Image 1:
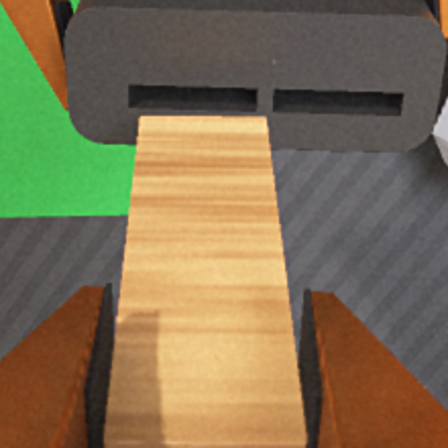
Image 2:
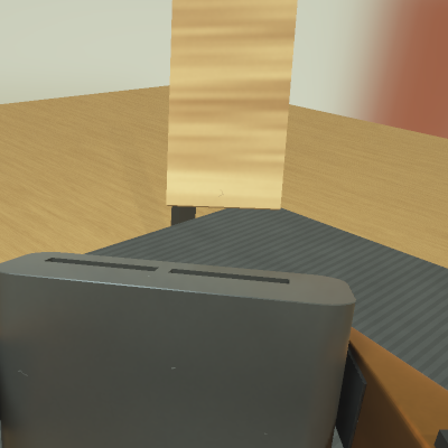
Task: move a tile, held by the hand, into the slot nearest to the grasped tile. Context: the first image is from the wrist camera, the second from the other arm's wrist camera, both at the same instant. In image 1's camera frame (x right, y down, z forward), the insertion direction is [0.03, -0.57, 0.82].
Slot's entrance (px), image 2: (228, 275)
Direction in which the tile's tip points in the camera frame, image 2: [-0.03, 0.97, 0.26]
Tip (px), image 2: (222, 207)

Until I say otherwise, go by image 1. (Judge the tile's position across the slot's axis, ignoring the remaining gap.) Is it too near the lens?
Yes

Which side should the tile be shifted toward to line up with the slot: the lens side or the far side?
the far side
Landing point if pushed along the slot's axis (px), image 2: (217, 275)
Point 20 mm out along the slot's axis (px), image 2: (238, 162)
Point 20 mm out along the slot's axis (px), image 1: (188, 144)

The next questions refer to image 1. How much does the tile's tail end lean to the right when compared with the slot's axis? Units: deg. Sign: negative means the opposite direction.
2

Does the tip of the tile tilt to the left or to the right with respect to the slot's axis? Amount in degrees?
Left, 2°

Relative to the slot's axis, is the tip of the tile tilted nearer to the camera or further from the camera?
Nearer

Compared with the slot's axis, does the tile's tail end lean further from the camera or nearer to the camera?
Further
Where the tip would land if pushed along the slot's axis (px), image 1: (205, 95)
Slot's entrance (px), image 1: (192, 98)
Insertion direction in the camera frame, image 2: [-0.05, 0.95, 0.31]
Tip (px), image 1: (203, 121)
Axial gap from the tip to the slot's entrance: 12.3 mm
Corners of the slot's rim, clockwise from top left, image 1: (128, 84), (258, 88), (256, 111), (128, 108)
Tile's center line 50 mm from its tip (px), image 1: (204, 300)
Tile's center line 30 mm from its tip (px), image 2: (233, 19)

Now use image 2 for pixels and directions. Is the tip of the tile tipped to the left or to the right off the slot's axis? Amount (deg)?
Right, 1°
